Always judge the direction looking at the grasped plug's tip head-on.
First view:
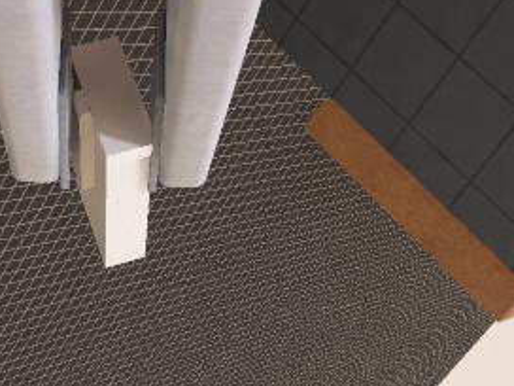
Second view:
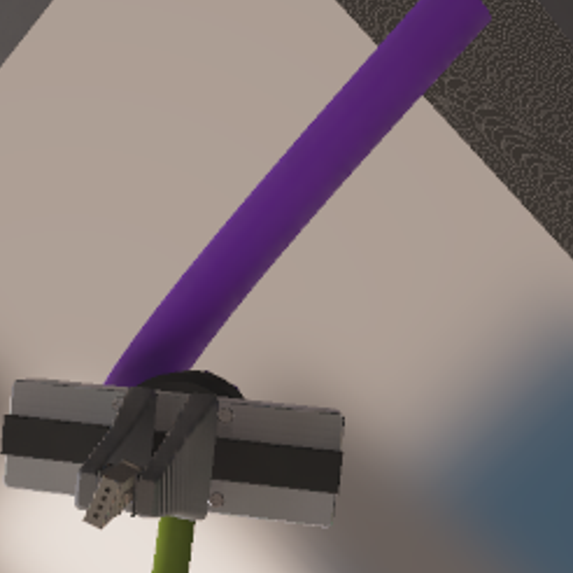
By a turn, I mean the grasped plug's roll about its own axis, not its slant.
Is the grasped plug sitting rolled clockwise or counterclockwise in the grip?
clockwise

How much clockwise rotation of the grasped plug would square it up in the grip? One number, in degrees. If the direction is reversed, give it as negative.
-19
